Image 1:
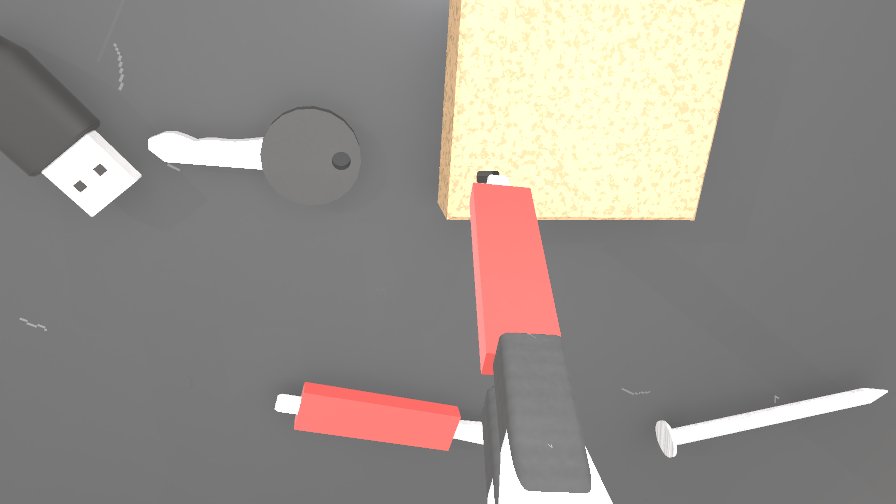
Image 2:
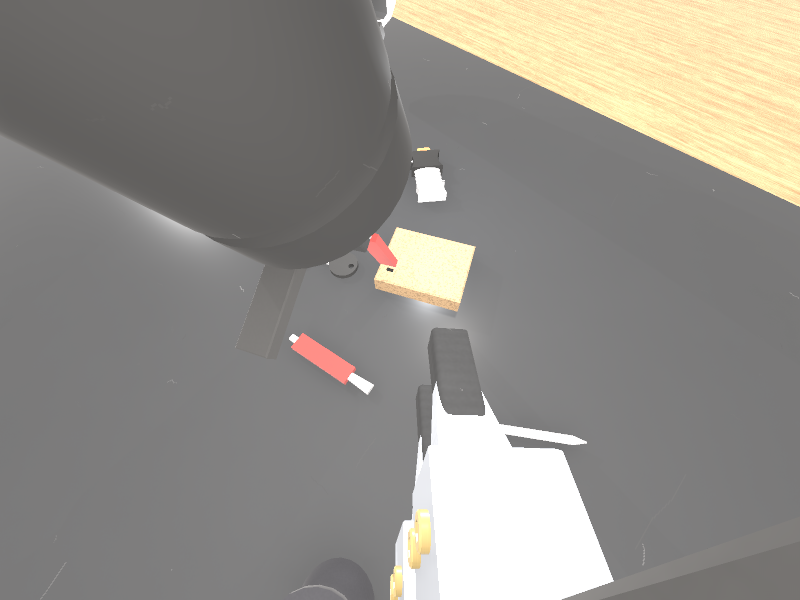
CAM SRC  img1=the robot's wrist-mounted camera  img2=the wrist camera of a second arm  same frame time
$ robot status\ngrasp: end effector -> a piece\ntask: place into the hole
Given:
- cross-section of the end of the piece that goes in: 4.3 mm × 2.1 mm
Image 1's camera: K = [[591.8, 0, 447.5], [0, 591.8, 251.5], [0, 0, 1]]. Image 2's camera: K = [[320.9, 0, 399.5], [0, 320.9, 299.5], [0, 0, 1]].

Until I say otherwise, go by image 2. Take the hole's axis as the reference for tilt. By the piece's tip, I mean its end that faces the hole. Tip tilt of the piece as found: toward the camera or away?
As found, the tip is tilted 15° away from the camera.
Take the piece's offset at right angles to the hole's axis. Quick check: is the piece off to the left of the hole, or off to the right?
It's off to the right.
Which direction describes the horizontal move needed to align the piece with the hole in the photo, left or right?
Left
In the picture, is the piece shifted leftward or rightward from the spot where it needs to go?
It's shifted rightward.
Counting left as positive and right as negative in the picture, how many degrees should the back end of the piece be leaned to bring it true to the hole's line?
-14°
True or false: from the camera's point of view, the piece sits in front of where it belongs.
False
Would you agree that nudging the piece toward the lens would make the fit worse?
No
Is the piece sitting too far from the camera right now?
Yes
